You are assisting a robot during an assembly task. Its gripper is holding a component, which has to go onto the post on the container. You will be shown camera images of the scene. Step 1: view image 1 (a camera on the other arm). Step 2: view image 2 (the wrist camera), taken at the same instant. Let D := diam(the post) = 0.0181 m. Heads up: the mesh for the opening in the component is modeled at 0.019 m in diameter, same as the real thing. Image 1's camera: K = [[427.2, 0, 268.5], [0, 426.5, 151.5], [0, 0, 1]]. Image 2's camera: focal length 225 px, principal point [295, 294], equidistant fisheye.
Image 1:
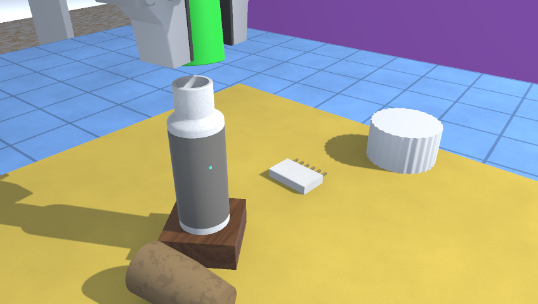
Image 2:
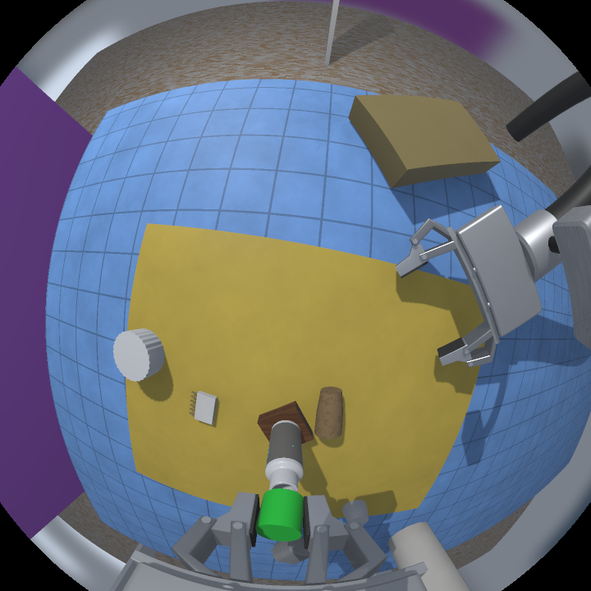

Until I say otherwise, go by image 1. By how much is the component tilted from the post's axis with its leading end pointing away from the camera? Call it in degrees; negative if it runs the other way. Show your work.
If it were straight, the component would be seen about 72° from end-on
It's seen about 81° from end-on
Its tail end leans 81 - 72 = 9° away from the camera, so its leading end points toward the camera
Final answer: -9

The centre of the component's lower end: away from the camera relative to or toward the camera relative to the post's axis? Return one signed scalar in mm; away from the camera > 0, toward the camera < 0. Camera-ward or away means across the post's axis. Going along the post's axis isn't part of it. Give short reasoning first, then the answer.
Image 1: leading end at [197, 61], post at [192, 82]
Image 2: leading end at [283, 498], post at [283, 491]
Let g be the gap along the axis, d the offset away from image 1's camera, and s the offset to the right in image 1
s ≈ 2.9 mm
In image 1 it looks 8.7 mm out along the axis: 0.94 g + 0.35 d = 8.7
In image 2 it looks 0.2 mm across the axis (right is positive): -0.73 d - 0.68 s = 0.2
Solving: g = 10.4 mm, d = -3.0 mm
Final answer: -3.0
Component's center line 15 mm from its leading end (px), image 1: [192, 24]
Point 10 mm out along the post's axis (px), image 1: [190, 59]
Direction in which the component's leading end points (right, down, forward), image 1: [0.06, 0.93, 0.37]
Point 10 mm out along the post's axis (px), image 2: [283, 502]
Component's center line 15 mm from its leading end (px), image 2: [280, 518]
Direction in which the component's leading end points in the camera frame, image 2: [0.08, -0.08, 0.99]
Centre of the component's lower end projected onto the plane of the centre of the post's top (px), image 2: [284, 487]
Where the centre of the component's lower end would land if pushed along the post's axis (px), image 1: [199, 83]

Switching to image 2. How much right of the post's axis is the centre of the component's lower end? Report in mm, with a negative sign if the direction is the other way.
0.2
